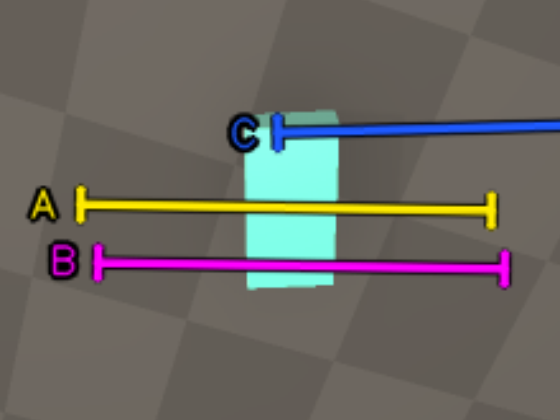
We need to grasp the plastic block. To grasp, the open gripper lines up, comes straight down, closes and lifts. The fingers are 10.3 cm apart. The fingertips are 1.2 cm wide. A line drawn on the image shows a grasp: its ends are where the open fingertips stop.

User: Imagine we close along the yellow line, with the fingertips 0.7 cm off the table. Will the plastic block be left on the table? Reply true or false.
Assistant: false
